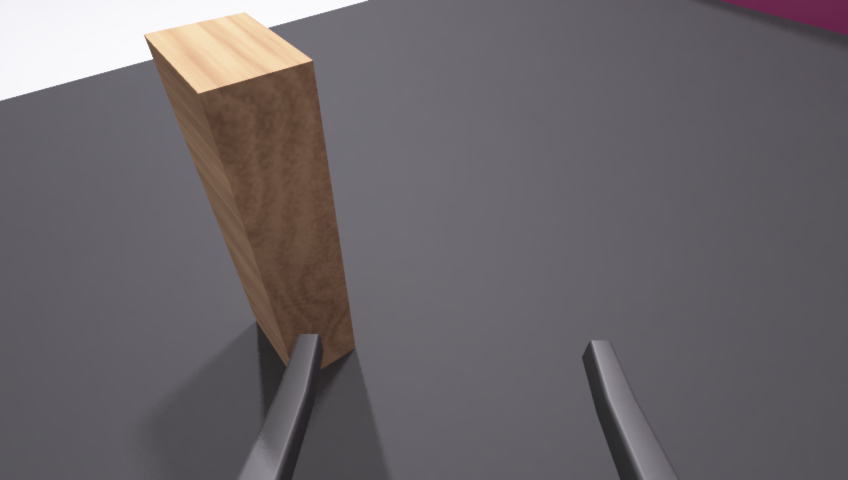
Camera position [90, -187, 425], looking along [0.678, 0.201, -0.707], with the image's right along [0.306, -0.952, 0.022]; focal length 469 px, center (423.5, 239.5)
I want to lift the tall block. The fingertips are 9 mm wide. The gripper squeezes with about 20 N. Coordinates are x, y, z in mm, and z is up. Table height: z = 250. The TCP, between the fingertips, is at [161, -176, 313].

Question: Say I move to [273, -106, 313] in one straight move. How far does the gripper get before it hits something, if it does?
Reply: About 30 mm

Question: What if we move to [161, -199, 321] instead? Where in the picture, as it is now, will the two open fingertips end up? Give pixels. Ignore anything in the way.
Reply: [398, 349] and [684, 356]

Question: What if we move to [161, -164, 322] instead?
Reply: [277, 313] and [549, 319]

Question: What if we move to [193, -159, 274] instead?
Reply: [331, 319] and [518, 323]
